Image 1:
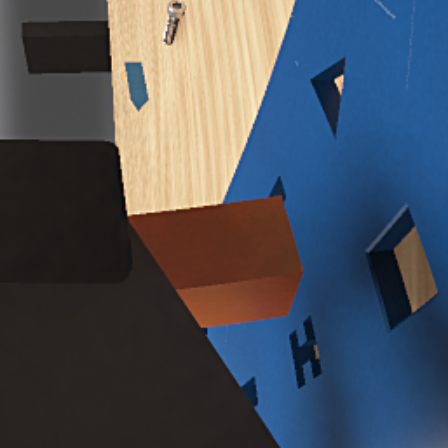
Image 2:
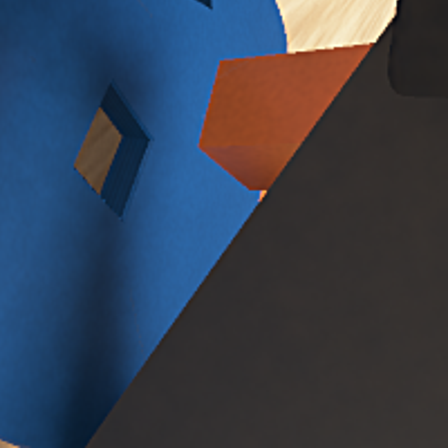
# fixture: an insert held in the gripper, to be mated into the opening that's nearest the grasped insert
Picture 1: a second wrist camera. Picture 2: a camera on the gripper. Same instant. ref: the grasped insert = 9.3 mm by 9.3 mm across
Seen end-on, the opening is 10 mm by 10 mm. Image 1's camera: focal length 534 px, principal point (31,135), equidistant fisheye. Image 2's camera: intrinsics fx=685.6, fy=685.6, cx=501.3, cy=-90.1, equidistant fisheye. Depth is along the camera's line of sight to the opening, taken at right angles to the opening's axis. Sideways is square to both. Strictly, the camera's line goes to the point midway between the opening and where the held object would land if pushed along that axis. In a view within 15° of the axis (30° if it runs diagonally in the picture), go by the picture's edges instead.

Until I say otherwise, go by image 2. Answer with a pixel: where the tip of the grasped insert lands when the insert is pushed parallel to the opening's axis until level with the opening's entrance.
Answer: (124,117)

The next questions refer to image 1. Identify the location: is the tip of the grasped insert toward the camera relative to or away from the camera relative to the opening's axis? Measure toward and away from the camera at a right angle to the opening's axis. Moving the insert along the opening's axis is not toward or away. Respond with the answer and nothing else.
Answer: away

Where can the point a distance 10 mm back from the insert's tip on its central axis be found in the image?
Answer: (193,269)

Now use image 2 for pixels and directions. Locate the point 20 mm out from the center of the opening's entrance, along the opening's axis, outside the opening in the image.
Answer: (298,170)

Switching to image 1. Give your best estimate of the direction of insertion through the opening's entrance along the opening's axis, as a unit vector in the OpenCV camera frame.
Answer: [1.00, -0.02, -0.06]

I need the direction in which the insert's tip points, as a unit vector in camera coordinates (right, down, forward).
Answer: [0.97, -0.12, -0.19]

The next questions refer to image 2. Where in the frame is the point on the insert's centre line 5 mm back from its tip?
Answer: (279,124)

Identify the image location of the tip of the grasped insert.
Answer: (234,127)

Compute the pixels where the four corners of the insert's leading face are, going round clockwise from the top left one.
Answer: (220,60), (265,109), (250,190), (197,147)

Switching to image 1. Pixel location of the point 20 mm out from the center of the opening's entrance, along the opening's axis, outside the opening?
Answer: (231,289)

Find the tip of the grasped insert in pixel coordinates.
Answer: (285,257)

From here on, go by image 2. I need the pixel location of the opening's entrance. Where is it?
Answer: (117,152)

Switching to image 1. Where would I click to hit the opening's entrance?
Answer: (398,270)

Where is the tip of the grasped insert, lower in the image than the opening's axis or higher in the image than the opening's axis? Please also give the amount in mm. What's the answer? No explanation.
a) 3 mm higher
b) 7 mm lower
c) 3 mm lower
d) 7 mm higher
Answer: a

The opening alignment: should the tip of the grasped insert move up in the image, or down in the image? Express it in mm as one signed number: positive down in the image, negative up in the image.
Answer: +3

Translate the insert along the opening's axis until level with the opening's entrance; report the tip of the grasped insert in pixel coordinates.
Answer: (384,246)

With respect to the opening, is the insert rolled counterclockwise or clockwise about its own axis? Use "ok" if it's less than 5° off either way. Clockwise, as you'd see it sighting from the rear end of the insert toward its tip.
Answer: counterclockwise

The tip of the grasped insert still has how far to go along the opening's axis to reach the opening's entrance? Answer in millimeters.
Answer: 13 mm

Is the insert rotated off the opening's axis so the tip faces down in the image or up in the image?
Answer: up

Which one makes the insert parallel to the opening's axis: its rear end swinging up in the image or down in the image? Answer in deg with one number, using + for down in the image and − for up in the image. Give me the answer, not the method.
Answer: -4

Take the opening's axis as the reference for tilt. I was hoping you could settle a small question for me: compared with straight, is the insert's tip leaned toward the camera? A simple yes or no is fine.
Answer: Yes

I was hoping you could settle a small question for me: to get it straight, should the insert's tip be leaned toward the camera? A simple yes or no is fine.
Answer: No

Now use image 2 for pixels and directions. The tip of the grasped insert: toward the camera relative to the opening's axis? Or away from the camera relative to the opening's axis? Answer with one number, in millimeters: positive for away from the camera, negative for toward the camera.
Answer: +1

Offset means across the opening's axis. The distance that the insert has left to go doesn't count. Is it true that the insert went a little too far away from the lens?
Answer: Yes
